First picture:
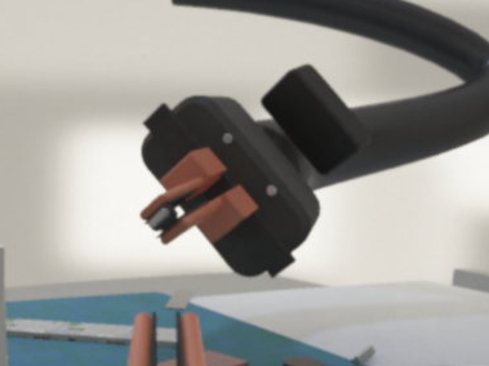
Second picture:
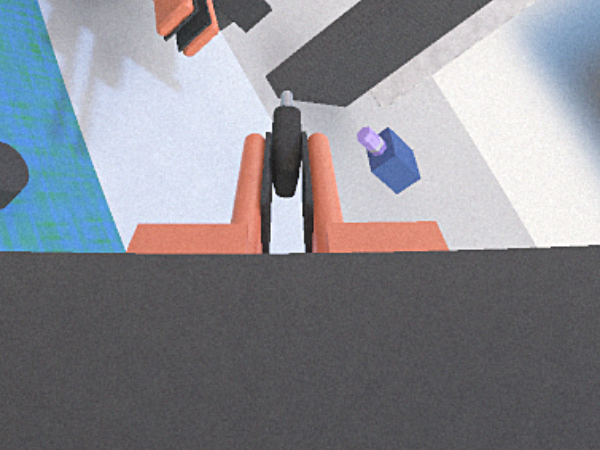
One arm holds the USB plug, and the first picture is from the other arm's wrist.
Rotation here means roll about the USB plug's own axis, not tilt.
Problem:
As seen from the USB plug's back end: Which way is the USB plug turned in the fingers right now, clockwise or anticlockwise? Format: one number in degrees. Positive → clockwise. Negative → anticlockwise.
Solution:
5
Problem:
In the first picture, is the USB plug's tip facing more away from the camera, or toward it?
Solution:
Toward
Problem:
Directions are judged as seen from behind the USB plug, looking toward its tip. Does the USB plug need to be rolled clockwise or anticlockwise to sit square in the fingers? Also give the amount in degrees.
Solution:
Anticlockwise, 5°
